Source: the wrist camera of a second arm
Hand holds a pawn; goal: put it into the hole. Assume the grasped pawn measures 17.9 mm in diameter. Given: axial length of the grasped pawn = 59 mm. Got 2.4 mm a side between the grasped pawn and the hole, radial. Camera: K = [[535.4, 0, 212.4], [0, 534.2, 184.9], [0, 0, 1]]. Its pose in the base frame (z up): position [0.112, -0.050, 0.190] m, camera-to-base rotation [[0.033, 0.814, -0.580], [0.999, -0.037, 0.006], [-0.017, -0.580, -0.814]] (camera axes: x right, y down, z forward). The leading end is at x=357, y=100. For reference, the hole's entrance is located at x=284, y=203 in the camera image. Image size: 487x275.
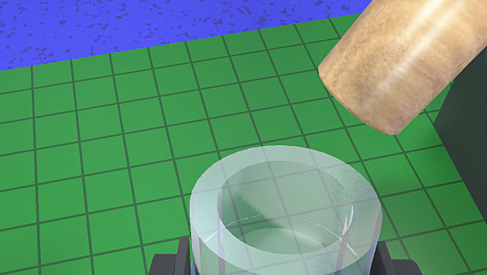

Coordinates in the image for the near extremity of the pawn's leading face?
x=362, y=121
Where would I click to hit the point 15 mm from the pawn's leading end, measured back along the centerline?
x=421, y=29
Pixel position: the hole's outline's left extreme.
x=218, y=193
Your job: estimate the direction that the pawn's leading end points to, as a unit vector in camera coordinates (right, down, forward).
[-0.54, 0.67, 0.51]
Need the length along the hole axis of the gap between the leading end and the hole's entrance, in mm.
11.2 mm
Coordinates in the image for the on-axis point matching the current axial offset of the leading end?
x=289, y=150
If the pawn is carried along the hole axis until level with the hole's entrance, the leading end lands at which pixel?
x=348, y=151
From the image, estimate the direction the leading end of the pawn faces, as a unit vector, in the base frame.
[0.23, -0.56, -0.80]
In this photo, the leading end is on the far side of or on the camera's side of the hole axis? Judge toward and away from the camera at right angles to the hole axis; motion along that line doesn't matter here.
Far side
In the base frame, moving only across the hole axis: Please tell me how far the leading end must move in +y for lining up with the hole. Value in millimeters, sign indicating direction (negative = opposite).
-13.6
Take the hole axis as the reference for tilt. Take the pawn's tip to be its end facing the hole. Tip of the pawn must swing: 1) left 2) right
2
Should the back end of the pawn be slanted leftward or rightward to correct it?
It should be slanted leftward.
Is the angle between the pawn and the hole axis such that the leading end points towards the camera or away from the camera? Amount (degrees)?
Towards, 13 degrees
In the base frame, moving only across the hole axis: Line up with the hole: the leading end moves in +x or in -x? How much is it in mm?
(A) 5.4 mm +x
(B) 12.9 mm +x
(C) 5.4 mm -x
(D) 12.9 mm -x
B
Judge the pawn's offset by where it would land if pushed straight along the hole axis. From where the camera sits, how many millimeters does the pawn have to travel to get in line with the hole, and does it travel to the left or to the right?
9.7 mm, to the left
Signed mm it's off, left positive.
-9.7 mm
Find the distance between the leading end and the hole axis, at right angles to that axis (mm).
19.0 mm
